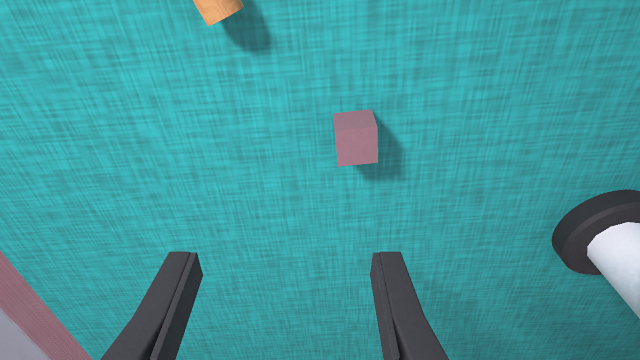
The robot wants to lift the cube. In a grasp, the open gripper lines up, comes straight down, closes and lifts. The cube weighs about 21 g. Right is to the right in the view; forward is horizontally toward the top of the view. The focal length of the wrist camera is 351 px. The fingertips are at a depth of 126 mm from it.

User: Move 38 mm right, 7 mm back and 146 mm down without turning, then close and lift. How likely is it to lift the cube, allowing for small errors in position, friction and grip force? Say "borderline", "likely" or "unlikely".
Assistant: borderline
